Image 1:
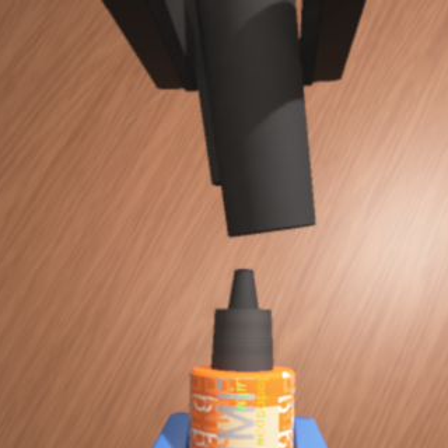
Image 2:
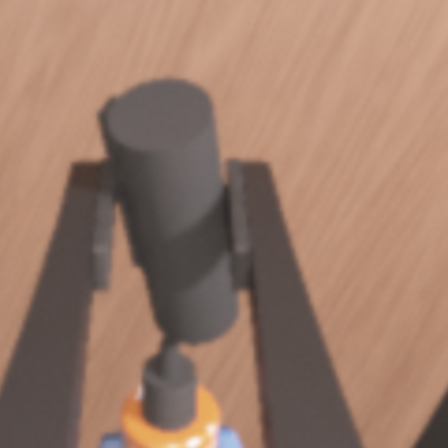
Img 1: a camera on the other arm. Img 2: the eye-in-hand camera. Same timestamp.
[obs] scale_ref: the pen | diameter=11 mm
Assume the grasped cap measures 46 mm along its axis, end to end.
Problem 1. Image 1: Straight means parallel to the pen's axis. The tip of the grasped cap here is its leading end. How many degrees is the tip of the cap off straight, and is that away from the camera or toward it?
13°, away from the camera
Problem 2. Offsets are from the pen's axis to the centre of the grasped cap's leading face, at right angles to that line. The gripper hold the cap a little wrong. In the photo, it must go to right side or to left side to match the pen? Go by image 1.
Left side
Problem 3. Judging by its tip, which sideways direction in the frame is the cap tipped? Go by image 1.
Right
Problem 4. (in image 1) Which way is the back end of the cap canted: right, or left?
It's canted left.
